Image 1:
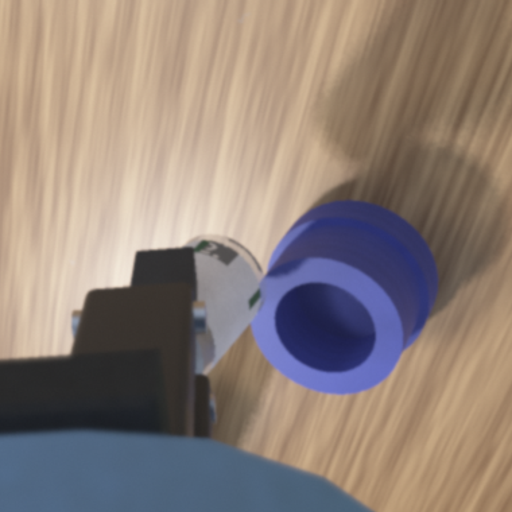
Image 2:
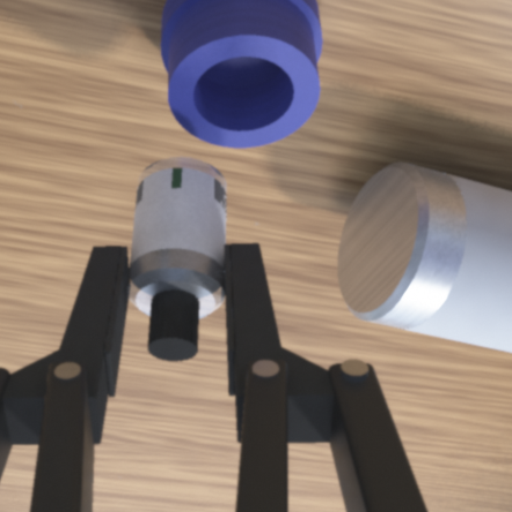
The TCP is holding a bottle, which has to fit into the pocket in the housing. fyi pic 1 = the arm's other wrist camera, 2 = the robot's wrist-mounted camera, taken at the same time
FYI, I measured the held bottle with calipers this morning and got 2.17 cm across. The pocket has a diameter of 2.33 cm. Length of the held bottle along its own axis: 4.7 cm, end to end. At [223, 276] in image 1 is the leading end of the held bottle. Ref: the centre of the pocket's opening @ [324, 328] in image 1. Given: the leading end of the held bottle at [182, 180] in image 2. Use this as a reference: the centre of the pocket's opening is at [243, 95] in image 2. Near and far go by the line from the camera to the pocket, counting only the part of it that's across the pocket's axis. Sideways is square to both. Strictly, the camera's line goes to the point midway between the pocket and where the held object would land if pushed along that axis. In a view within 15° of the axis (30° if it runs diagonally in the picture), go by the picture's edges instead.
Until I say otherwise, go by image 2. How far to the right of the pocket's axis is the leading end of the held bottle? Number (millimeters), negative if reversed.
-14.9

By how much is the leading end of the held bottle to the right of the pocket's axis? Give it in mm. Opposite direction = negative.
-14.9

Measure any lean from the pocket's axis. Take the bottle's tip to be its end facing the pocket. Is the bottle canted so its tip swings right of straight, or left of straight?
Right

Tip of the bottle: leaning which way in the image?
Right

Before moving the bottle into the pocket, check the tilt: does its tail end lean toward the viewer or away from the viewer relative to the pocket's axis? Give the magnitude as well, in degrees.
Away, 2°

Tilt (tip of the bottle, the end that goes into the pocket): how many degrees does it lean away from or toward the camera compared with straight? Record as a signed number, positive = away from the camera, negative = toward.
-2°

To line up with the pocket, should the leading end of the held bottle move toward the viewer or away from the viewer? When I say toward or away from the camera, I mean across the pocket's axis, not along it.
Toward

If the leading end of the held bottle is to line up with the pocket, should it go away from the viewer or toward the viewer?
Toward

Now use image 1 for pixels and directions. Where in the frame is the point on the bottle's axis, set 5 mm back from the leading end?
[213, 286]

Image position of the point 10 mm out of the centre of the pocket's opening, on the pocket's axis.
[310, 352]

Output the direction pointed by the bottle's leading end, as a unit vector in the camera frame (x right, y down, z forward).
[0.45, -0.46, 0.76]

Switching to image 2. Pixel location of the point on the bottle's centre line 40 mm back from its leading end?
[174, 321]

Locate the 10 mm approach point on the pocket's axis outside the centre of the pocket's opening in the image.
[245, 126]

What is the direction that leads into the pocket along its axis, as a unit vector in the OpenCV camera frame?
[0.02, -0.81, 0.59]

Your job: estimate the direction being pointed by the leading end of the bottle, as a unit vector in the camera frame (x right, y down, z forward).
[0.05, -0.82, 0.56]

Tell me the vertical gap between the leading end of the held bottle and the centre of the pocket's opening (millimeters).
8.4 mm

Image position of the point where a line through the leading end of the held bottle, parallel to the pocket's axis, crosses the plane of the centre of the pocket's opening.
[182, 155]

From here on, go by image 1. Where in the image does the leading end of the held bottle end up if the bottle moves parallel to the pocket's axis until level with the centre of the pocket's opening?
[237, 259]

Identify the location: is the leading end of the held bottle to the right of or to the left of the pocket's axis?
Left

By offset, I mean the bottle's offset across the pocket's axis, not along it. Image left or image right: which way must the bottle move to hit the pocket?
Image right
